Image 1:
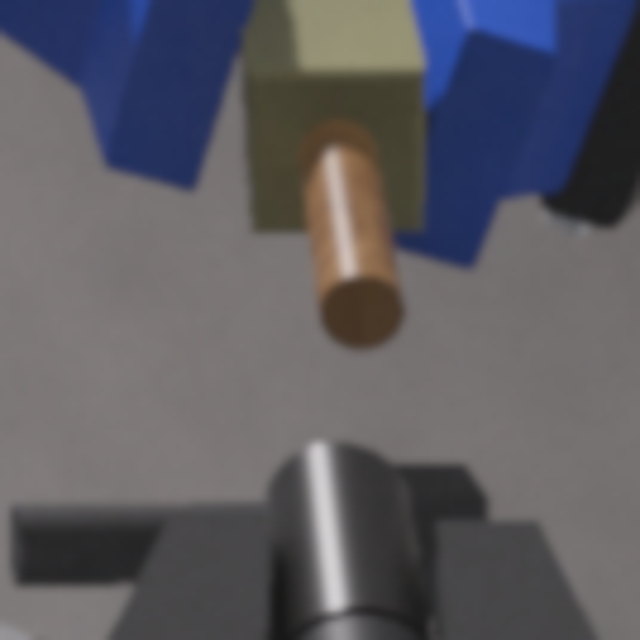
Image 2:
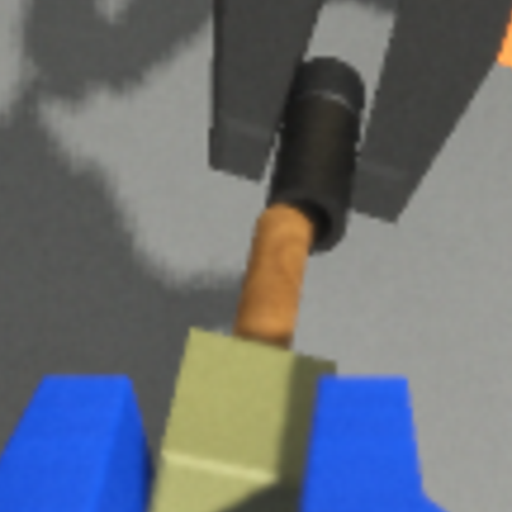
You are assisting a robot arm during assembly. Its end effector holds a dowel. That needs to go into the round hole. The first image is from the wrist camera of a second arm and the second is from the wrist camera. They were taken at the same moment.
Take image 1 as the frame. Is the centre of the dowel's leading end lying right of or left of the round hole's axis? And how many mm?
Right, 3.3 mm
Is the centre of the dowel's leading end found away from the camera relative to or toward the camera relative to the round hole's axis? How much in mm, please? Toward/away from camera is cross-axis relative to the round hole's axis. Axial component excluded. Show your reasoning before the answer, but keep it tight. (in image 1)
Image 1: leading end at (362, 312), round hole at (336, 504)
Image 2: leading end at (283, 229), round hole at (305, 222)
Let g be the gap along the axis, d the offset away from image 1's camera, and s the offset to the right in image 1
s ≈ 3.3 mm
In image 1 it looks 12.0 mm out along the axis: 0.55 g - 0.84 d + 0.02 s = 12.0
In image 2 it looks 1.1 mm out along the axis: 0.62 g + 0.77 d - 0.14 s = 1.1
Solving: g = 11.1 mm, d = -6.9 mm
Final answer: Toward, 6.9 mm
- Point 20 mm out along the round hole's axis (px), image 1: (316, 345)
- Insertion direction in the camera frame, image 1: [0.15, 0.62, -0.77]
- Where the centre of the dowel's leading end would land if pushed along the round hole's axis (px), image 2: (295, 162)
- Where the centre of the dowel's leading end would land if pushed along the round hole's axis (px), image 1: (376, 402)
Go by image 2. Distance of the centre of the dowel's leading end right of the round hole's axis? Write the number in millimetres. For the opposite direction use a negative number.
-2.1
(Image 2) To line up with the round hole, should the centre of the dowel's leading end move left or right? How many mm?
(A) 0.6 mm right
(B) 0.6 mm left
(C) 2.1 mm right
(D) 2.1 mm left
C
